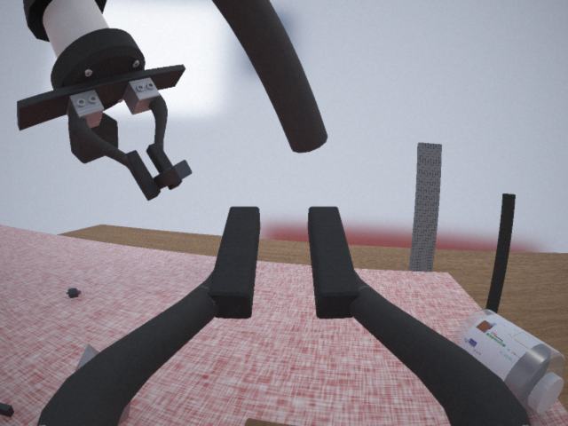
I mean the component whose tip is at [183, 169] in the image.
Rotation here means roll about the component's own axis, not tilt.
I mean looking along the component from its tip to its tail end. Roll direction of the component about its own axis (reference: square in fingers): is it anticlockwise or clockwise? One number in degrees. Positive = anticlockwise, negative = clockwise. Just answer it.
+6
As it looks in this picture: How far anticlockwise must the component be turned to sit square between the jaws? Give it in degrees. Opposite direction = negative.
-6
